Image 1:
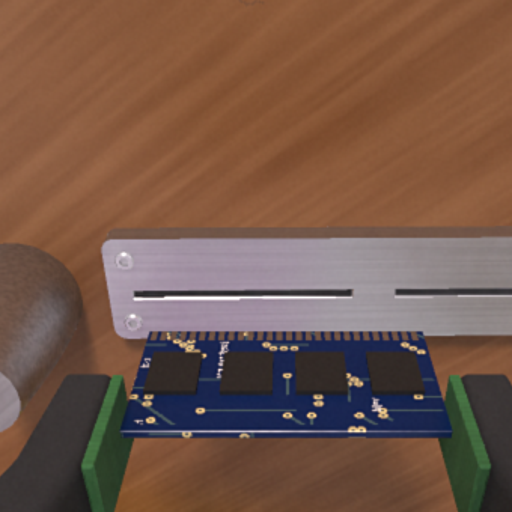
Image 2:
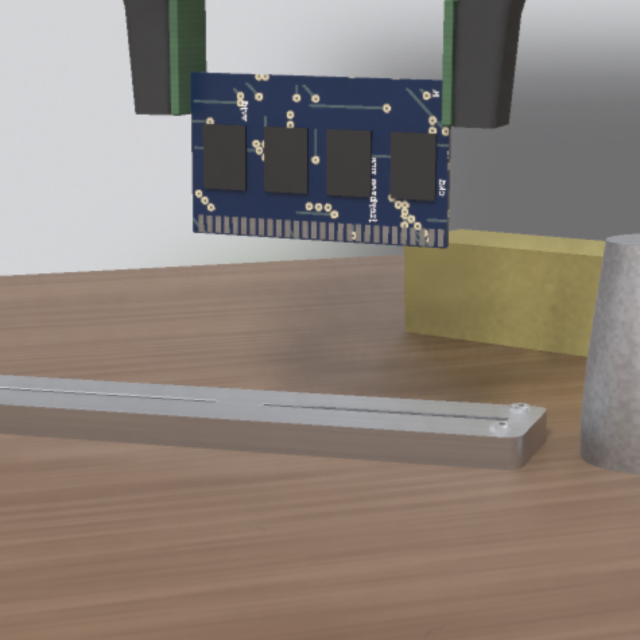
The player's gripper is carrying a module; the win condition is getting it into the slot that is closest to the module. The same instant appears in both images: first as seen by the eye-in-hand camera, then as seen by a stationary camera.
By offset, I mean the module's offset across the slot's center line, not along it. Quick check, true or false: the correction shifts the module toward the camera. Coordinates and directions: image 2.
False

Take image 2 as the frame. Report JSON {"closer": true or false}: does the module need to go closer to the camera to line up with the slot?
{"closer": false}

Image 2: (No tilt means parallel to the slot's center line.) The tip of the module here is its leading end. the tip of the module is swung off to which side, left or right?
left

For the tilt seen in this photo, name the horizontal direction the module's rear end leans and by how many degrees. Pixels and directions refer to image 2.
Right, 2°

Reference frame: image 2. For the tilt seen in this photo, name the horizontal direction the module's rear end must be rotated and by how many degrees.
Left, 2°

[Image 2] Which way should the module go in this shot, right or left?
It should go right.

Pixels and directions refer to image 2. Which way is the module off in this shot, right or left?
It's off to the left.

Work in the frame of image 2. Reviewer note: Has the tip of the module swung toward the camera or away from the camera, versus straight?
The tip has swung 2° away from the camera.

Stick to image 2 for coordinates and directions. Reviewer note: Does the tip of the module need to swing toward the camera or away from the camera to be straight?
The tip needs to swing 2° toward the camera.

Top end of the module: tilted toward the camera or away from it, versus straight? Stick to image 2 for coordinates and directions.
Toward
